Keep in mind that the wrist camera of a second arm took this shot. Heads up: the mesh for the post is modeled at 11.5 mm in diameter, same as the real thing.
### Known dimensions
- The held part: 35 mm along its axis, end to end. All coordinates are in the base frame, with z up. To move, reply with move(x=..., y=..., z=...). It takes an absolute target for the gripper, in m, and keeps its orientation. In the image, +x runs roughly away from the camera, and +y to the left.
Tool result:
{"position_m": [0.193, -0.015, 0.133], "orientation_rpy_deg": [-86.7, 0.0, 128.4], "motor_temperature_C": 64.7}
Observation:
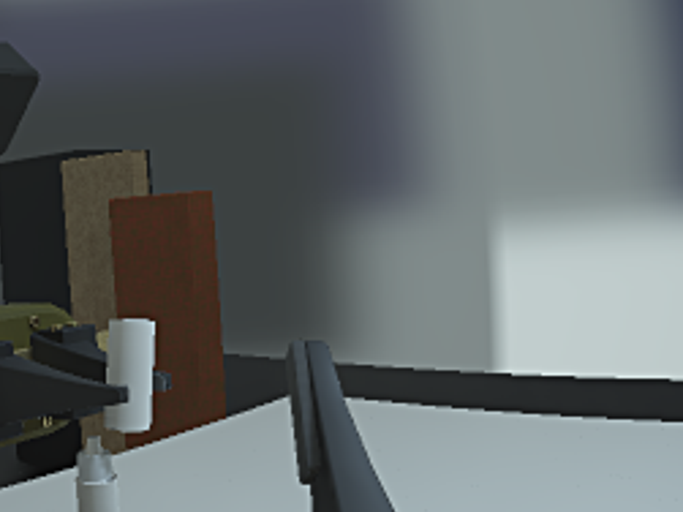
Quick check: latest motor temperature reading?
64.7 C
